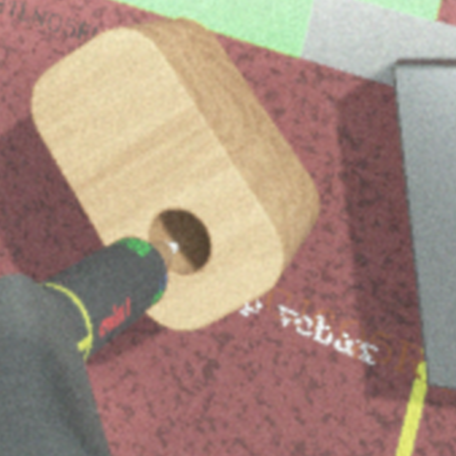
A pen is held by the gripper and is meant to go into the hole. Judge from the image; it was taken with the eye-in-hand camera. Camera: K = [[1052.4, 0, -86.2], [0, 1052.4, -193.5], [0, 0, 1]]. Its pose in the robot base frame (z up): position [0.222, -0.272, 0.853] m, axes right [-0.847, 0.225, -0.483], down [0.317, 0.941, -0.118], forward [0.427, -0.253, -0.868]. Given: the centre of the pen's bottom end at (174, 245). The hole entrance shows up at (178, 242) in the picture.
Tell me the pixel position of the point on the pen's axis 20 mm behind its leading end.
(139, 268)
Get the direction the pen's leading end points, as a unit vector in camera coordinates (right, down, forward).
[0.49, 0.17, 0.86]
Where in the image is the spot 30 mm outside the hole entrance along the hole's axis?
(127, 288)
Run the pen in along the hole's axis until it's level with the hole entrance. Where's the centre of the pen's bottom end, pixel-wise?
(177, 242)
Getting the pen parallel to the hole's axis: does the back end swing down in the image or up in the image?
Down
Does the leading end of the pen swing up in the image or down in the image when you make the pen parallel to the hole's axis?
Up
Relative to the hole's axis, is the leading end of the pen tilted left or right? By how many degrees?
1 deg right
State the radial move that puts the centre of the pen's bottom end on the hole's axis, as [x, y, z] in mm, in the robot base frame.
[-0.2, -0.1, 0.0]
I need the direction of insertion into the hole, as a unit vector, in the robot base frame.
[0.00, 0.00, -1.00]
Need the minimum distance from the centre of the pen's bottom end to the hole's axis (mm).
0.2
